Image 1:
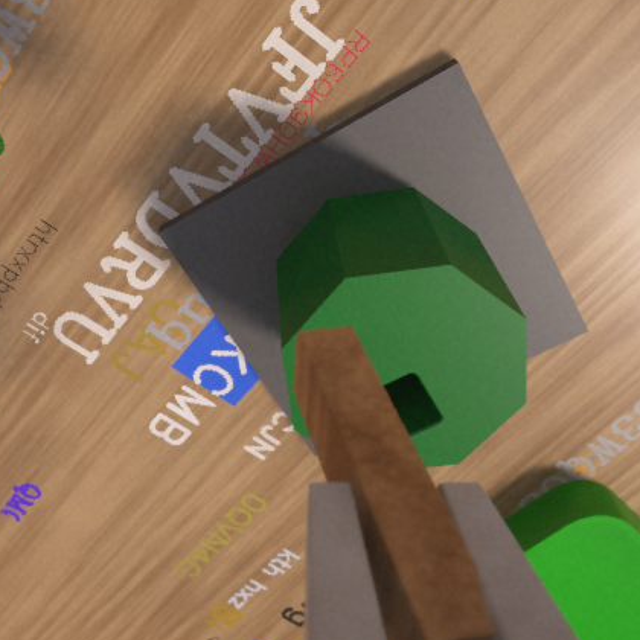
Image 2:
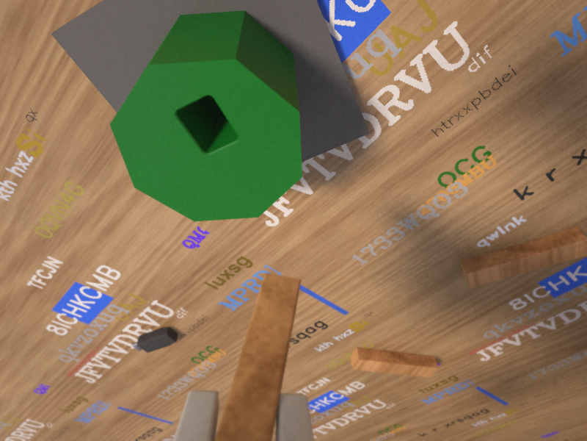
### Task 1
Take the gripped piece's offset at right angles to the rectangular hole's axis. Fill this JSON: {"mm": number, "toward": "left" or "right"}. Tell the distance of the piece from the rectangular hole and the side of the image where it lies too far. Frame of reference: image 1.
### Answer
{"mm": 15, "toward": "left"}
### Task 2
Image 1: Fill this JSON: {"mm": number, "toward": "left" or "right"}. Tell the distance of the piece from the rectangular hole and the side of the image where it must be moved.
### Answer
{"mm": 15, "toward": "right"}
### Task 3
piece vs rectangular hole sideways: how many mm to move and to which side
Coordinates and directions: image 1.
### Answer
15 mm, right
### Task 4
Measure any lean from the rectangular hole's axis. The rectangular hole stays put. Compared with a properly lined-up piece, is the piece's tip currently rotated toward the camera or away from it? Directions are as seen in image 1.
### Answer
The tip is rotated 7.0° toward the camera.
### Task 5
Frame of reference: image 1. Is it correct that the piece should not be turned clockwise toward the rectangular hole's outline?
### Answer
Yes
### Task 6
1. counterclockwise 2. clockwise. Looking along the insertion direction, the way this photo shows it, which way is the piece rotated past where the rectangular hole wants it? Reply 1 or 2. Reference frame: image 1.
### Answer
2
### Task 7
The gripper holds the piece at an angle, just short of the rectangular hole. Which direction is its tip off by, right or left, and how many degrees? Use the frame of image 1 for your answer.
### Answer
Left, 9.6 degrees
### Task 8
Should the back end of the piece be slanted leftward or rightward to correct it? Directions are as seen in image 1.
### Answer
It should be slanted leftward.
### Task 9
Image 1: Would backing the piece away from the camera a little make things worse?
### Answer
No
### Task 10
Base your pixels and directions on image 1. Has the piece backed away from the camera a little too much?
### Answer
No
